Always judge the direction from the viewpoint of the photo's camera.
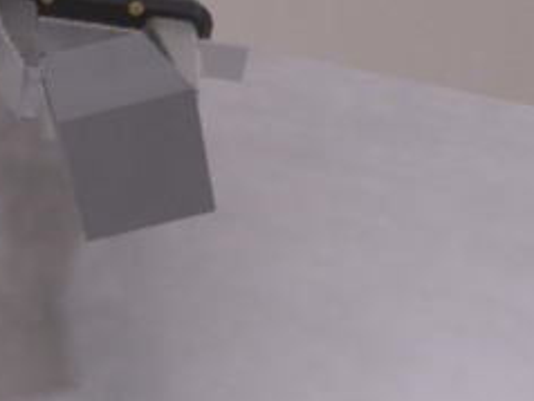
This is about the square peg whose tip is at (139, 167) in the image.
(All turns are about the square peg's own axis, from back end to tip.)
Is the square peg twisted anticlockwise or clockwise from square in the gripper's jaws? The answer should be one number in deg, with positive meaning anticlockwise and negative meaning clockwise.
22
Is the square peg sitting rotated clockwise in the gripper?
No
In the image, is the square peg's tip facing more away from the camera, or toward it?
Toward
